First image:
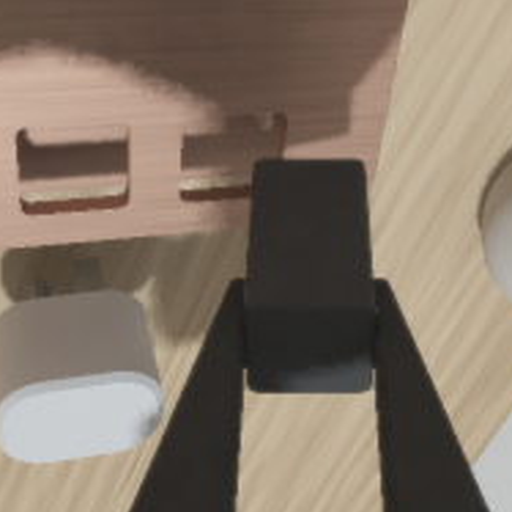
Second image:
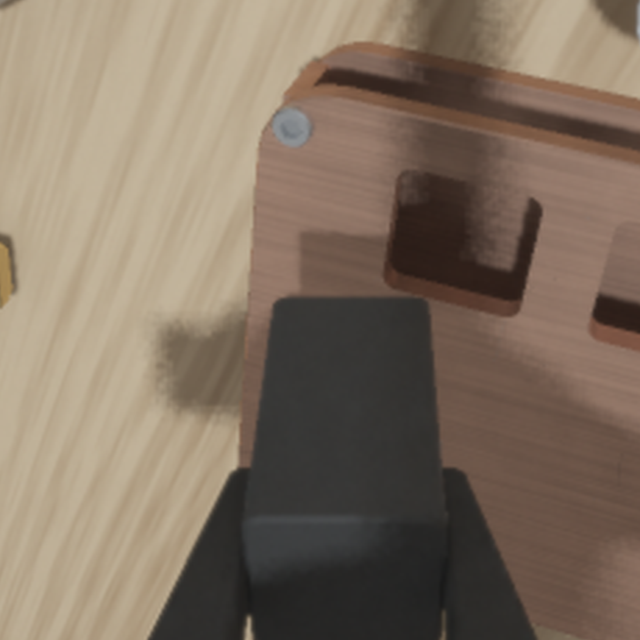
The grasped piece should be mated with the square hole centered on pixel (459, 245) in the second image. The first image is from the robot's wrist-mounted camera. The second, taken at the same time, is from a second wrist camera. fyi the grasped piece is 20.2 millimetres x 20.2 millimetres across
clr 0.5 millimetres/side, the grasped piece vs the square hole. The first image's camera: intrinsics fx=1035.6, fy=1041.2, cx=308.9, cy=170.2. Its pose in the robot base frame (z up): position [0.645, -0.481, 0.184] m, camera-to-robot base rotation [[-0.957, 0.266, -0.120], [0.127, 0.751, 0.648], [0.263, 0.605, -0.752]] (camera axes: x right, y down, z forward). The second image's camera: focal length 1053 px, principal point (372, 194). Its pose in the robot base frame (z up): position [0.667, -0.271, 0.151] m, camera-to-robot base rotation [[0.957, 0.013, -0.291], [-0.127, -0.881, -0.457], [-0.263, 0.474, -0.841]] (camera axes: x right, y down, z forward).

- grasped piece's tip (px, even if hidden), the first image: (309, 201)
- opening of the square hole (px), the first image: (232, 158)
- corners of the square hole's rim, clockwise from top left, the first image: (182, 118), (288, 111), (278, 195), (178, 203)
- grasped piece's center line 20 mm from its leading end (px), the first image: (309, 276)
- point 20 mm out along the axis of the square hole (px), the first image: (255, 222)
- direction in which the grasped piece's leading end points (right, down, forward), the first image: [0.00, -0.61, 0.79]
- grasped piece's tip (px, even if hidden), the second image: (351, 356)
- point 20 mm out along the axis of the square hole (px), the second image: (429, 324)
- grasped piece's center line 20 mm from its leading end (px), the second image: (348, 468)
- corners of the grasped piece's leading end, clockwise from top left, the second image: (275, 297), (426, 297), (422, 411), (282, 411)
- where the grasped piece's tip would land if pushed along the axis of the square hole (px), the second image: (394, 265)
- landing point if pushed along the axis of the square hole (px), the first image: (279, 130)
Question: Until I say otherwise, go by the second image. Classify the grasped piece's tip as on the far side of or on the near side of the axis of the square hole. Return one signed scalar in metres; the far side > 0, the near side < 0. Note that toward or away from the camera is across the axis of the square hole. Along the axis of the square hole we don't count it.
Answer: 0.0079
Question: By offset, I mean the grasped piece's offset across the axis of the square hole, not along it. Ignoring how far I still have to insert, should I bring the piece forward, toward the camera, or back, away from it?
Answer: I should bring it forward.
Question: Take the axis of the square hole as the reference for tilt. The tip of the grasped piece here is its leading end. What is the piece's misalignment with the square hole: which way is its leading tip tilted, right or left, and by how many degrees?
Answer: Left, 15 degrees
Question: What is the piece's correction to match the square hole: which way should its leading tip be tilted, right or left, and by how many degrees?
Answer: Right, 15 degrees
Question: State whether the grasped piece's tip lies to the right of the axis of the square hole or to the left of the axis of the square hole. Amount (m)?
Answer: 0.0077 m left
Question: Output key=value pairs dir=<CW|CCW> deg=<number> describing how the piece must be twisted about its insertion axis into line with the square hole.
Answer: dir=CW deg=7
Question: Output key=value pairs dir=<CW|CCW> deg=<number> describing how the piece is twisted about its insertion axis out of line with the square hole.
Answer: dir=CCW deg=7
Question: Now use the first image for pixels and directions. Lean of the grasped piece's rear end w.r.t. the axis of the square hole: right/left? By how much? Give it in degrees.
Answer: 14 deg left
